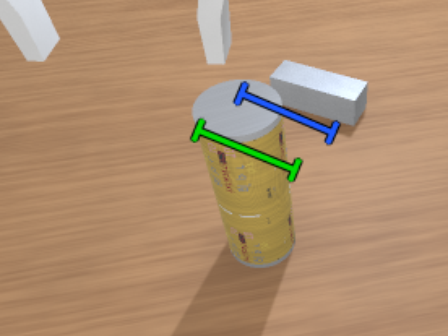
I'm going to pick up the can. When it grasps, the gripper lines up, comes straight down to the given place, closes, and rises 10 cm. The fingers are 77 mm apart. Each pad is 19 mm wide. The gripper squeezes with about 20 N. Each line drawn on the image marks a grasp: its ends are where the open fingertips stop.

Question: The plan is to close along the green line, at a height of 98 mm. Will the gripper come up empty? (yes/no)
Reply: no
